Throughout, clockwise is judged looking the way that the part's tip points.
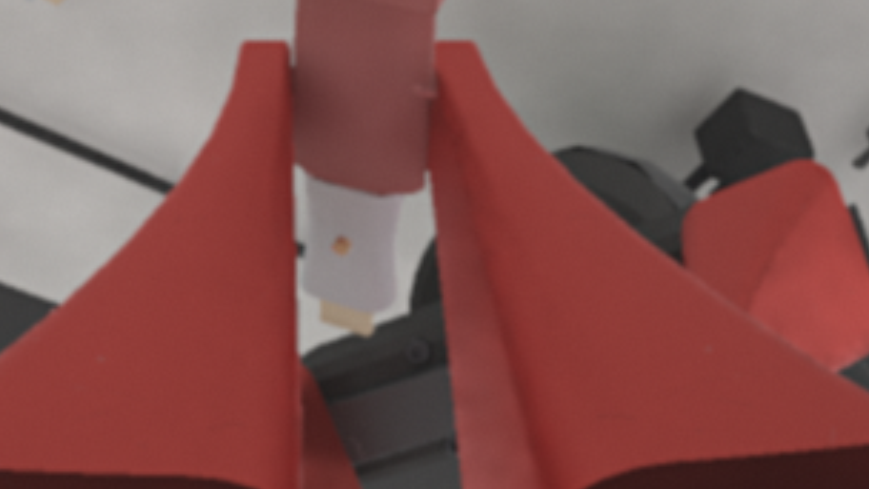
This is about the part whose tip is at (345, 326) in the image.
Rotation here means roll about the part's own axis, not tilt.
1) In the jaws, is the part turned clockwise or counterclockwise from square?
clockwise
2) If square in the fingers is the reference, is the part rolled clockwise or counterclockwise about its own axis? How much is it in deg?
clockwise, 22.9°
